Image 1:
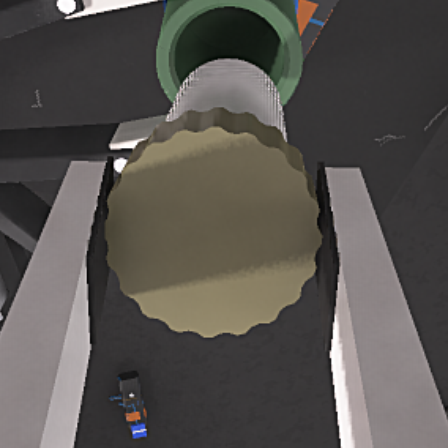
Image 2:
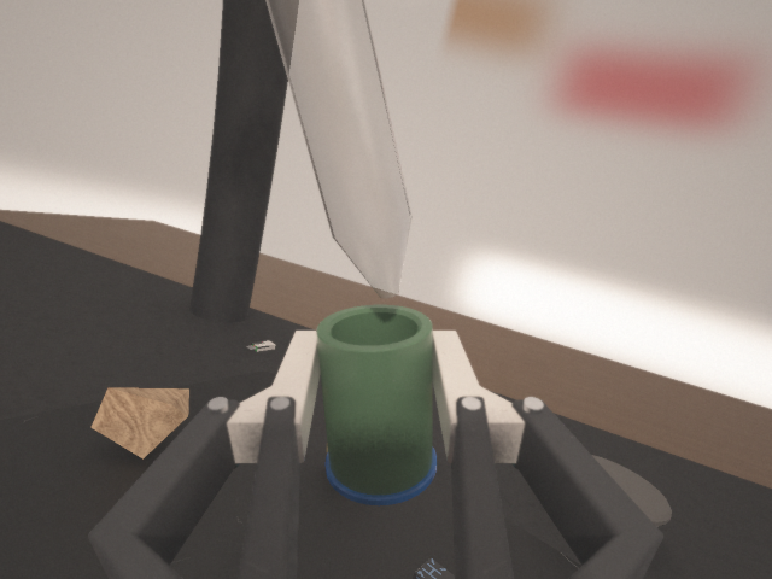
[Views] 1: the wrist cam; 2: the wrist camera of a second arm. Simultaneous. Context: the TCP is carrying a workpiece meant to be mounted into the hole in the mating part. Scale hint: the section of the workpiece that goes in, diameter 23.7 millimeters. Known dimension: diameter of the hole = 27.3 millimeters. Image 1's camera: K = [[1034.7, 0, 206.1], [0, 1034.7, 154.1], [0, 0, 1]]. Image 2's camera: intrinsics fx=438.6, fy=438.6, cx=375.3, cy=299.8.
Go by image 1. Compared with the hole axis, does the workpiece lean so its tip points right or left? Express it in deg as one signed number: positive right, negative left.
1
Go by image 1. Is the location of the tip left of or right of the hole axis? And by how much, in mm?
right, 0.5 mm
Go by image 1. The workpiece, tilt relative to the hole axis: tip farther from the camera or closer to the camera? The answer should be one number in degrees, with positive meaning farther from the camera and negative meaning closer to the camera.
12
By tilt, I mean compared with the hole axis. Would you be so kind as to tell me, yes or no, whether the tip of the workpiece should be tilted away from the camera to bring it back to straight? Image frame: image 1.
No
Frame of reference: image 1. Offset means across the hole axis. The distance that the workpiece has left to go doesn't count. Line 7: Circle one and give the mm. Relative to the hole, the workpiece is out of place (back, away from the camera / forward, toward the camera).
Back, away from the camera, 5.1 mm
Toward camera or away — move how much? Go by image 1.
5.1 mm toward the camera.
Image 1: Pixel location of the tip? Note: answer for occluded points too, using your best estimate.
[230, 95]
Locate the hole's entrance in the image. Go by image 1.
[229, 61]
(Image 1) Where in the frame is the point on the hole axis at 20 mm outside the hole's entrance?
[228, 90]
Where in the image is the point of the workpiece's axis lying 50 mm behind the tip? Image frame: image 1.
[224, 140]
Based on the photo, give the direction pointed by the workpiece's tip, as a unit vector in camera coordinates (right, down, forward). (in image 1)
[0.04, -0.22, 0.97]
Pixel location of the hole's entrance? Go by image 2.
[374, 324]
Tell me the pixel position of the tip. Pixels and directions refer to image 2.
[389, 294]
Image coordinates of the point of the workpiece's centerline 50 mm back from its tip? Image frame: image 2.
[345, 122]
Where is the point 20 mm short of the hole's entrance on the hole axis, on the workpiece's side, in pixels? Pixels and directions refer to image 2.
[371, 262]
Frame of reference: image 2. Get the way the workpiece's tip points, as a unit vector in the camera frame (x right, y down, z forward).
[0.24, 0.92, 0.30]
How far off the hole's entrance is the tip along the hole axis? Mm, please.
10.0 mm
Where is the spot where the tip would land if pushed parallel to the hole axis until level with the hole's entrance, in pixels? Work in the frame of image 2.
[390, 325]
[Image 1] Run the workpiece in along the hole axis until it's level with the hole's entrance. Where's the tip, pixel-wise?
[230, 81]
